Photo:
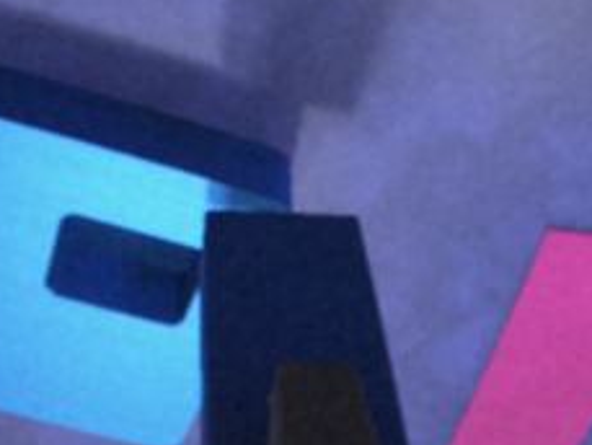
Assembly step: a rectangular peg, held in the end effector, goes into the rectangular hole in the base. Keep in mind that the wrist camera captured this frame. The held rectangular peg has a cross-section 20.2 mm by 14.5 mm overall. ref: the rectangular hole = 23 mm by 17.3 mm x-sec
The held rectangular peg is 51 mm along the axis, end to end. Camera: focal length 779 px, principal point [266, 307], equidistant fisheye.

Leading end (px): [276, 253]
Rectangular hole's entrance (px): [124, 273]
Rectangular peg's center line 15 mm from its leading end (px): [286, 338]
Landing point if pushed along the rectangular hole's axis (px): [276, 211]
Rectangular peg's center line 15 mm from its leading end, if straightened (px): [278, 336]
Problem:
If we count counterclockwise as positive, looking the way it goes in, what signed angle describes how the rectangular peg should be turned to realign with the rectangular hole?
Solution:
-16°
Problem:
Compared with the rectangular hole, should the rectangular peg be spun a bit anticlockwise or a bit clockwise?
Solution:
clockwise
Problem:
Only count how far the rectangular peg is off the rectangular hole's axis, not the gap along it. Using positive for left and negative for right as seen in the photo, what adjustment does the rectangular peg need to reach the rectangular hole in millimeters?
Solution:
+21 mm
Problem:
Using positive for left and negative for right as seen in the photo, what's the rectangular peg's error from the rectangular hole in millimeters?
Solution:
-21 mm
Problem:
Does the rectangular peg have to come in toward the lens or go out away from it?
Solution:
out
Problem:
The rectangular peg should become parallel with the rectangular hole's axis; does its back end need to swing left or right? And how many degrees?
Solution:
Left, 4 degrees
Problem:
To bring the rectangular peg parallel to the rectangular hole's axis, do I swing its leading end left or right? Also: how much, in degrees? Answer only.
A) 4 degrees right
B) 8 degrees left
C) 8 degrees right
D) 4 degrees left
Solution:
A
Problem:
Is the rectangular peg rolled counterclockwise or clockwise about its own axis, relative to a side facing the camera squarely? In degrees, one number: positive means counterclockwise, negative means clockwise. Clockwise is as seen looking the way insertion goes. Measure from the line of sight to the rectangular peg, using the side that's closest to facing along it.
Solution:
-11
